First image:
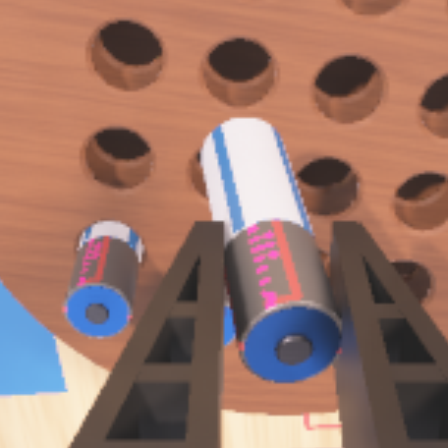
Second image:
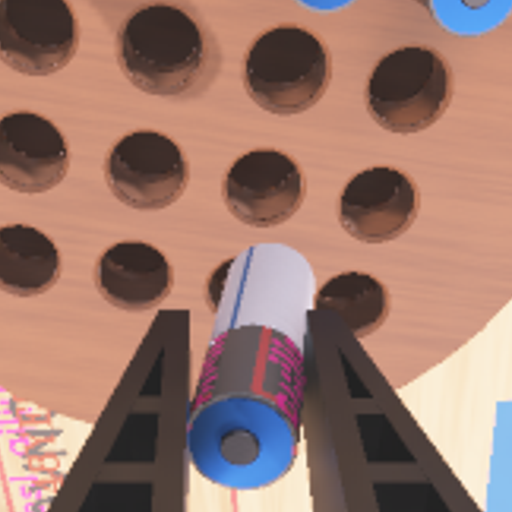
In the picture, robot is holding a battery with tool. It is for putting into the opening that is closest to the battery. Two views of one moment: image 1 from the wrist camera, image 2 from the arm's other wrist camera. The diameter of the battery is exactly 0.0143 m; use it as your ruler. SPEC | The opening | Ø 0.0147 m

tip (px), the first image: [242, 153]
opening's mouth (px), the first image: [239, 75]
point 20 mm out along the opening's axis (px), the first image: [239, 114]
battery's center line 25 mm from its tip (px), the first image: [264, 237]
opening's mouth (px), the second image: [263, 187]
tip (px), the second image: [270, 283]
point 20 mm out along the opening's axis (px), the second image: [269, 231]
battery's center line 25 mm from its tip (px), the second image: [257, 351]
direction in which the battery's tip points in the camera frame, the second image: [0.11, -0.51, 0.85]
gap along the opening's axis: 38.2 mm
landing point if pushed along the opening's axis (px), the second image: [260, 190]
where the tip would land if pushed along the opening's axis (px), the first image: [242, 72]
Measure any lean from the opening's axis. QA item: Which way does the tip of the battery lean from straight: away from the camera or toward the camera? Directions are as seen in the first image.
The tip leans 5° toward the camera.
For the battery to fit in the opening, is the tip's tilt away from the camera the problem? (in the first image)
No
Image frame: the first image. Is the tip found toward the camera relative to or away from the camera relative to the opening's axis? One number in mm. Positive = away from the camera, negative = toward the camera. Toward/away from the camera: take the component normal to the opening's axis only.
-0.7
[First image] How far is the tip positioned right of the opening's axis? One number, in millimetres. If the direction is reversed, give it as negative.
+0.6
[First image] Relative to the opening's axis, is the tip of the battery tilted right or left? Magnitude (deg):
left, 7°
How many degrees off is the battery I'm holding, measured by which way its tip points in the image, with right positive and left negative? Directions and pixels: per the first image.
-7°
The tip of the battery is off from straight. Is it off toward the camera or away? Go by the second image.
away
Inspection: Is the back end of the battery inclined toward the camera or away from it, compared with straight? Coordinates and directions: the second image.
The back end is inclined 6° toward the camera.
